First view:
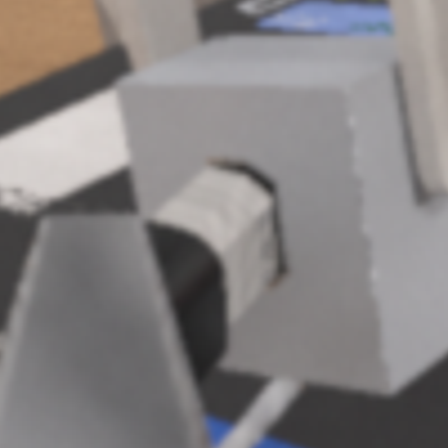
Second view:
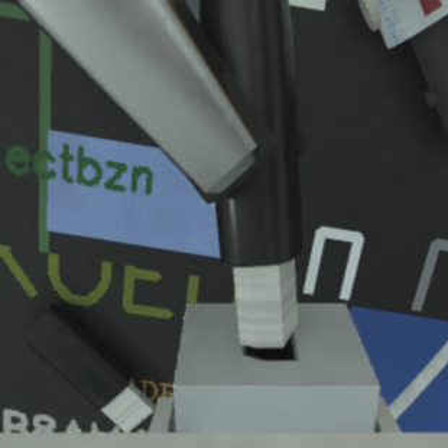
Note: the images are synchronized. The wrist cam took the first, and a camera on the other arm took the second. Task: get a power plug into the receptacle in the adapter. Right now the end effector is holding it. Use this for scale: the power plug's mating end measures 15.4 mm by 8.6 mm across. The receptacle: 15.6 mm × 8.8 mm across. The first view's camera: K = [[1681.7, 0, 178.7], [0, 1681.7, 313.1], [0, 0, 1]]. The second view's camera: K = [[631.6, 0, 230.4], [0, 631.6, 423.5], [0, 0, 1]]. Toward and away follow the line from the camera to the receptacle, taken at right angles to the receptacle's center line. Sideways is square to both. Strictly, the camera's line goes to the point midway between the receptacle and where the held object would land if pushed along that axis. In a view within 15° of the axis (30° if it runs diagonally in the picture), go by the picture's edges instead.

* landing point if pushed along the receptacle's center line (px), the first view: [250, 225]
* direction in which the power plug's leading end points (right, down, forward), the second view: [0.09, 0.92, 0.39]
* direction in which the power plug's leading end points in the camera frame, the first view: [0.52, -0.52, 0.68]
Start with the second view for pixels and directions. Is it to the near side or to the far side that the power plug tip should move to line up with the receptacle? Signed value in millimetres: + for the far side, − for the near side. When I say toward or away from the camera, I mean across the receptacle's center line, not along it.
0.1
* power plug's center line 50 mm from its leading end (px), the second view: [246, 29]
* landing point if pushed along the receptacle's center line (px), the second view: [268, 342]
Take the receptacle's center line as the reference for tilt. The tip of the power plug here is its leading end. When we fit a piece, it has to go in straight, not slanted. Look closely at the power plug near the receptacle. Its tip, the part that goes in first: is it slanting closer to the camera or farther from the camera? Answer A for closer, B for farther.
A
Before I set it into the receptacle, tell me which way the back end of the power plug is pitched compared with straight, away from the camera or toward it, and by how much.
Away from the camera by 8°
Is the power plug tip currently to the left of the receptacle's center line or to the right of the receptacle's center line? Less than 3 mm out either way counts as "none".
none
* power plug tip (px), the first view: [243, 229]
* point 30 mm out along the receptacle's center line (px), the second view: [274, 175]
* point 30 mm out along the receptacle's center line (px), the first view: [83, 321]
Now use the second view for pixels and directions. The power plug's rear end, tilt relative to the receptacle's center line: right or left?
left
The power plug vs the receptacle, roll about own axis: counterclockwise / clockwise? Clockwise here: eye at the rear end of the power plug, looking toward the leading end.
clockwise
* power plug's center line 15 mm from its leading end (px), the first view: [178, 294]
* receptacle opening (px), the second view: [268, 342]
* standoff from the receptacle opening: 1.3 mm
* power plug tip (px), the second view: [268, 336]
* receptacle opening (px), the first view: [250, 225]
